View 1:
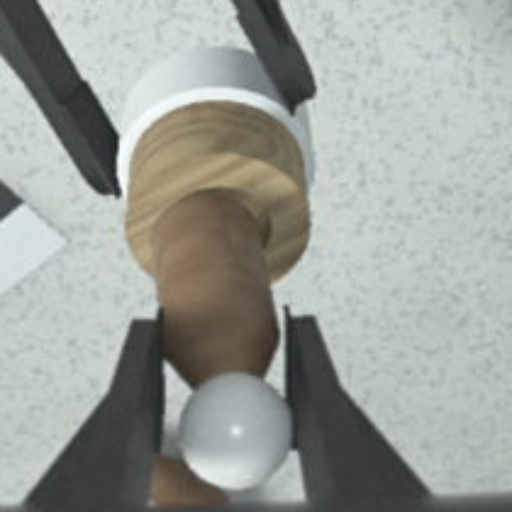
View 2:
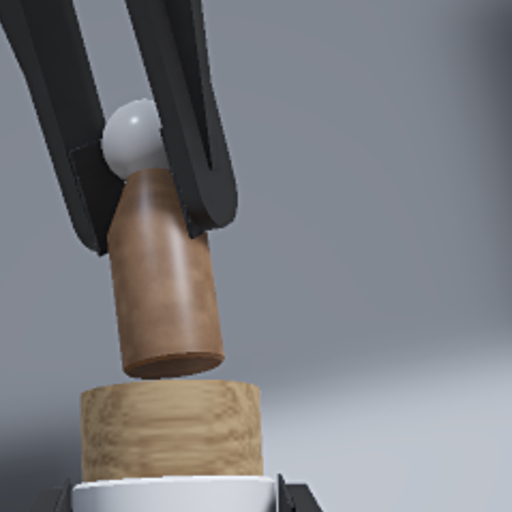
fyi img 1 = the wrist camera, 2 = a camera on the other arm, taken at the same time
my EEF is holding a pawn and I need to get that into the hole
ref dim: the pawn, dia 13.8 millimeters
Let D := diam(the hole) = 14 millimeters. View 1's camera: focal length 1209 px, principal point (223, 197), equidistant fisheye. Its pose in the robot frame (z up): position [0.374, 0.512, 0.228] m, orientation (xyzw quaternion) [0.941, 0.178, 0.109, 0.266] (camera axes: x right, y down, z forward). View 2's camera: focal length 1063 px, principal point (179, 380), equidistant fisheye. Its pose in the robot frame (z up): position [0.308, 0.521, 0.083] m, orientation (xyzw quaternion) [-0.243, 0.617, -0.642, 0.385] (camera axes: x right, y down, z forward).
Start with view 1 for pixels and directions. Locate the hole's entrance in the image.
(218, 229)

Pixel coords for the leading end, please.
(204, 235)

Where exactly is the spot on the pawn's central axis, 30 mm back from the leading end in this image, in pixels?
(232, 408)

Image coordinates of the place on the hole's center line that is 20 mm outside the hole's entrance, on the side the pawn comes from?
(220, 337)

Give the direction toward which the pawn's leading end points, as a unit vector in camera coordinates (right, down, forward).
[-0.11, -0.61, 0.79]

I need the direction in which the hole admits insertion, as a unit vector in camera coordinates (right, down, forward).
[-0.02, -0.62, 0.79]

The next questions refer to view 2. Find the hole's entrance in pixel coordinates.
(169, 393)

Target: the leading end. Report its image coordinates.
(174, 368)

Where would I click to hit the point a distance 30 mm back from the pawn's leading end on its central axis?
(147, 163)

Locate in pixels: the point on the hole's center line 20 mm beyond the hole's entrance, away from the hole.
(164, 251)

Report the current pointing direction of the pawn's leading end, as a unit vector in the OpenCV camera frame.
[0.13, 0.97, -0.19]

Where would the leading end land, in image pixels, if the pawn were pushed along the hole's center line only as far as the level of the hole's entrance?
(175, 390)

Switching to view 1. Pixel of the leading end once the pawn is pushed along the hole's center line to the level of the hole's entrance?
(204, 220)

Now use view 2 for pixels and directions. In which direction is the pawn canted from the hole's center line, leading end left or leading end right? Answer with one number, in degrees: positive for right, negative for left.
5

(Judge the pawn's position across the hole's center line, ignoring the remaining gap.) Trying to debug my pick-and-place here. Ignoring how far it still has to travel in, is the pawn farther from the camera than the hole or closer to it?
Closer

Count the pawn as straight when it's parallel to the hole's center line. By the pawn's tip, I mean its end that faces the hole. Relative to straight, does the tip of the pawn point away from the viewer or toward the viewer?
toward

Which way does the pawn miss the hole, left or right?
right

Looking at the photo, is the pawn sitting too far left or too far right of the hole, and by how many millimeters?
Too far right, 0.8 mm

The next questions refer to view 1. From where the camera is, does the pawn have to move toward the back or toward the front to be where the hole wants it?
back

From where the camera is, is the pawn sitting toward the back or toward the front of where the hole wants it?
front

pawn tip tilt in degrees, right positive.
-6

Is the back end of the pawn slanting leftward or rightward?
It slants rightward.
